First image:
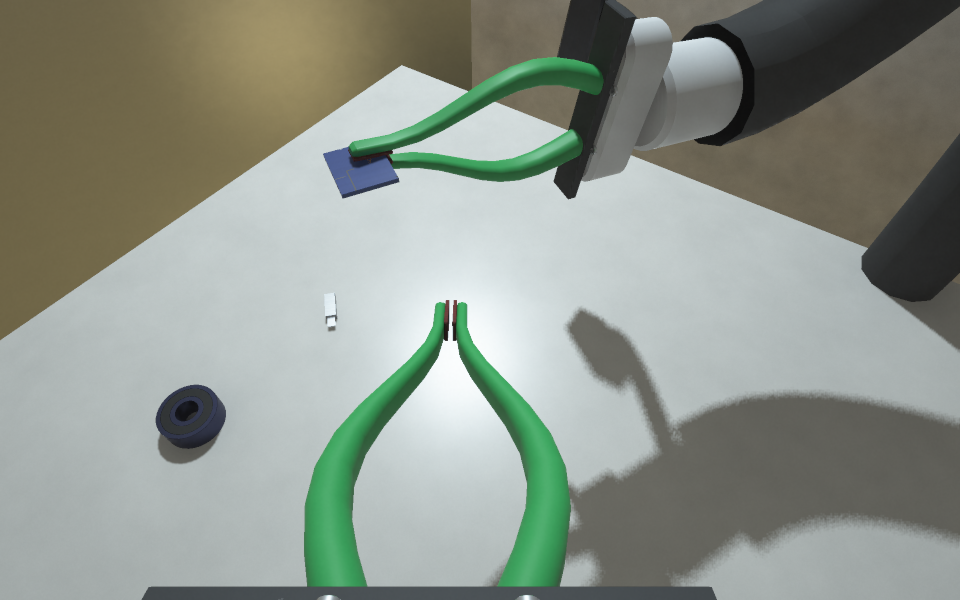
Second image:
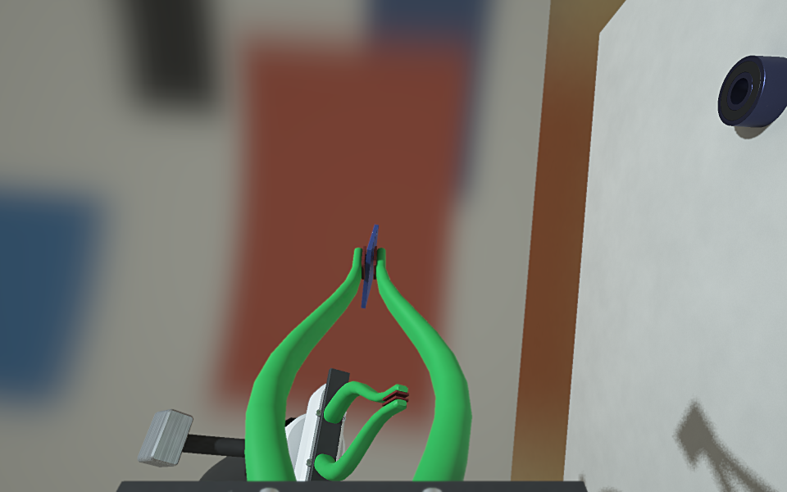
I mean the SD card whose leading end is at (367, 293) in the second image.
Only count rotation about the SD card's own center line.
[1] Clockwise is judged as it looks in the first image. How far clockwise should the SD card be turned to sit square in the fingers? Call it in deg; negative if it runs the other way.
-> 7

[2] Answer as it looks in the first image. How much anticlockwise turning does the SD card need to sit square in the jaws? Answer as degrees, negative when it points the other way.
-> -7

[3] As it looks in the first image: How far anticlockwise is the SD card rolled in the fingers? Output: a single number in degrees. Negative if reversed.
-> 7
